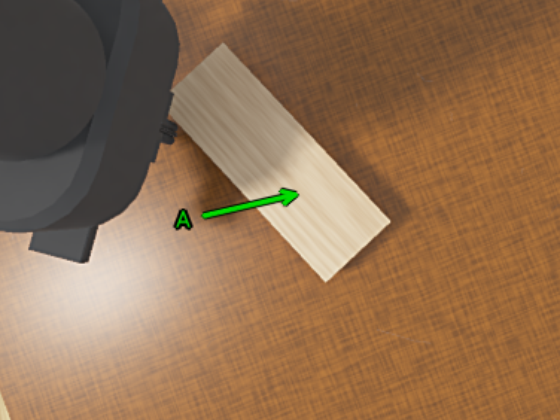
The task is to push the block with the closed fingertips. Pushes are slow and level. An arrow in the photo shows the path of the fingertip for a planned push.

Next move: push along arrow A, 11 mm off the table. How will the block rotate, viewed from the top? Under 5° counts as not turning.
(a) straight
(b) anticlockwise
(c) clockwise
b
